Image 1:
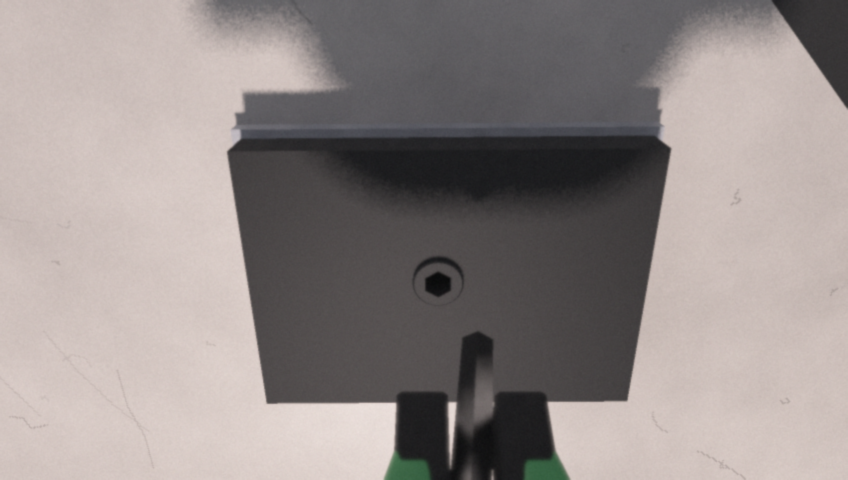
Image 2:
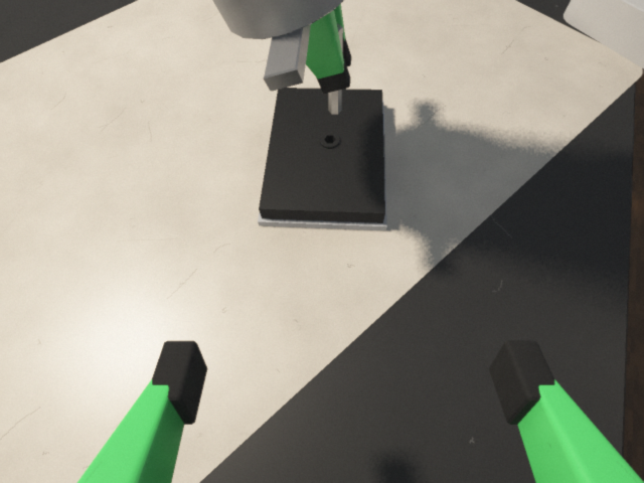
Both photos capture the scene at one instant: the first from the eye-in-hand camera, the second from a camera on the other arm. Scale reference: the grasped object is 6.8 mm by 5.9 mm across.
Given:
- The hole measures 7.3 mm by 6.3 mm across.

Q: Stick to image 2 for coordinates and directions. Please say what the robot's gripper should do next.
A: Tilt the grasped object's tail end 6 degrees closer to the camera, pivoting on its tip. Move the grasped object 3 mm left and 7 mm farther from the camera. Then guide it straight in.
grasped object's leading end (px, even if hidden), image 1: (477, 344)
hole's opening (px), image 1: (438, 284)
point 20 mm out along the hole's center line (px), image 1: (439, 331)
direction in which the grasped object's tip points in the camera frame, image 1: [0.11, -0.43, 0.90]
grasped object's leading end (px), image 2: (334, 111)
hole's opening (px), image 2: (329, 139)
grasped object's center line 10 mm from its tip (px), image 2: (335, 94)
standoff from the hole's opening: 29 mm
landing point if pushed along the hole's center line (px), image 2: (334, 148)
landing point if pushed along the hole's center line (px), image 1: (468, 272)
